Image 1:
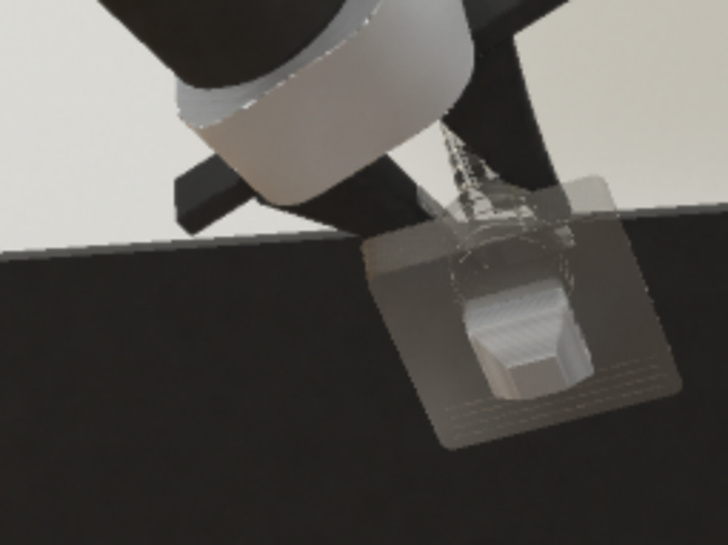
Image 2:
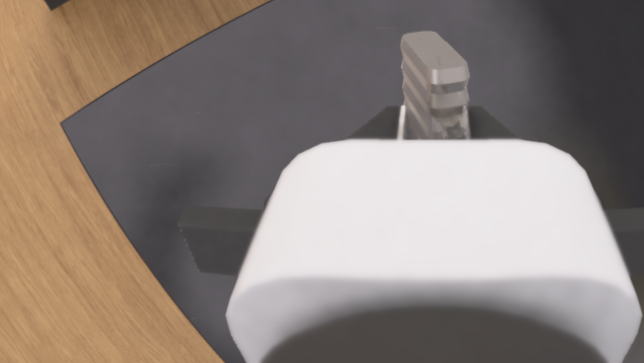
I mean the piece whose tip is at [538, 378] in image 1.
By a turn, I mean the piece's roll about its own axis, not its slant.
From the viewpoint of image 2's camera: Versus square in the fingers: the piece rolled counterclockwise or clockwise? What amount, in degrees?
Counterclockwise, 19°
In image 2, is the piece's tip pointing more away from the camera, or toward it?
Away
